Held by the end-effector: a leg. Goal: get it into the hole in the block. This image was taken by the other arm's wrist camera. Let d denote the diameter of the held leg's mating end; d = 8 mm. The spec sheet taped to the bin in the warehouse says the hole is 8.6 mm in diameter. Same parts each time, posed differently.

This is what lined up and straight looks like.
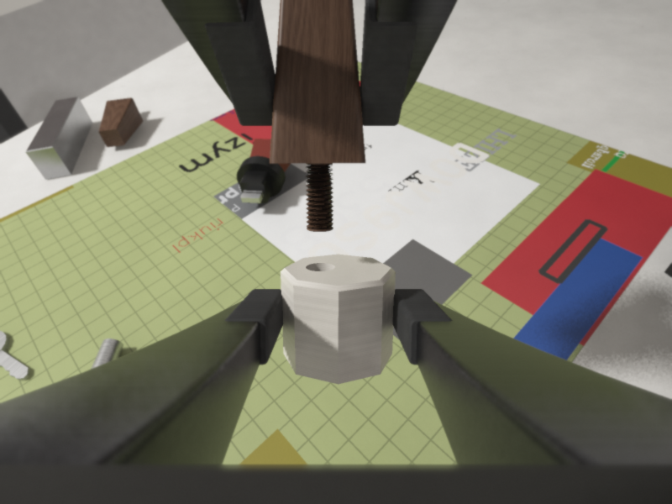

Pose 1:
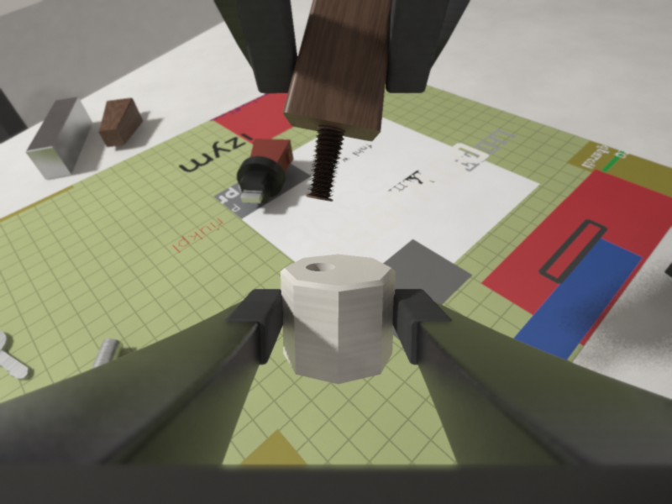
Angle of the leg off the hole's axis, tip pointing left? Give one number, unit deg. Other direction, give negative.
11

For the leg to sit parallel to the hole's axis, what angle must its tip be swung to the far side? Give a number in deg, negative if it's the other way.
5
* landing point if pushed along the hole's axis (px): (320, 270)
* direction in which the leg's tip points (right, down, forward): [-0.18, 0.97, 0.15]
